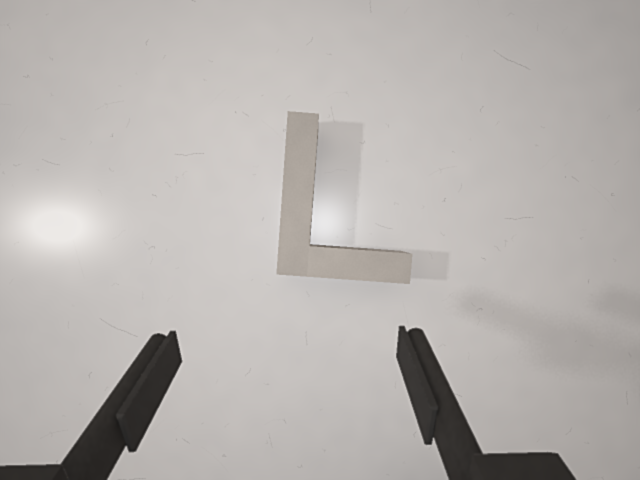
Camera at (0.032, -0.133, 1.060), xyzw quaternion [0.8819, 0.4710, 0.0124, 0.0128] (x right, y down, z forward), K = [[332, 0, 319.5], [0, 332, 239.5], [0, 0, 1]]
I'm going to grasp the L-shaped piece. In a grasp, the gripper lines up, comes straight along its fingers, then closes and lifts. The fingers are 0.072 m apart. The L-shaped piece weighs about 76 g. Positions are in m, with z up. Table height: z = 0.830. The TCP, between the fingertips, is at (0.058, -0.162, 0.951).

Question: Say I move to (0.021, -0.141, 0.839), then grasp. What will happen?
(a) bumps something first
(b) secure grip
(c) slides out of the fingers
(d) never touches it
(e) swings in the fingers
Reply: b

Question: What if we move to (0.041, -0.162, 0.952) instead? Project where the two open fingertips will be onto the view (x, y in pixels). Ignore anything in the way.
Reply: (149, 302) and (368, 297)

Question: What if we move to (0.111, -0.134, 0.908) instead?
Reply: (333, 372) and (487, 369)

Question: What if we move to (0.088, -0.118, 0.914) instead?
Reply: (334, 318) and (494, 314)

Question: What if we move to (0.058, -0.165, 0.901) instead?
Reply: (217, 312) and (365, 309)
